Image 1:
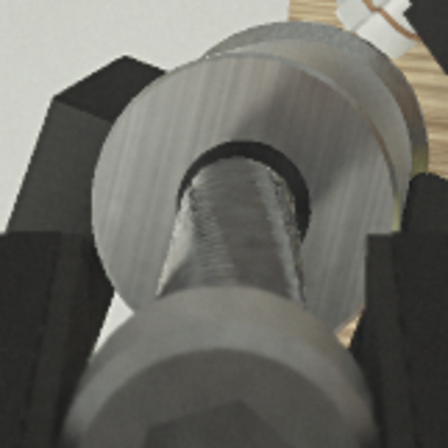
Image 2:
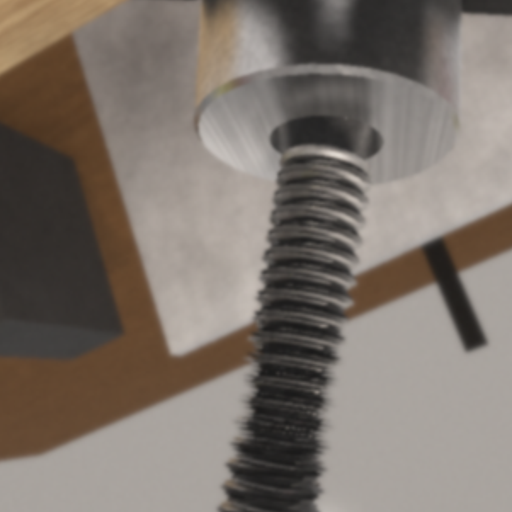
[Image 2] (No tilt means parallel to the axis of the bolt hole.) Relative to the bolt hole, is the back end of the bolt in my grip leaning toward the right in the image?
No
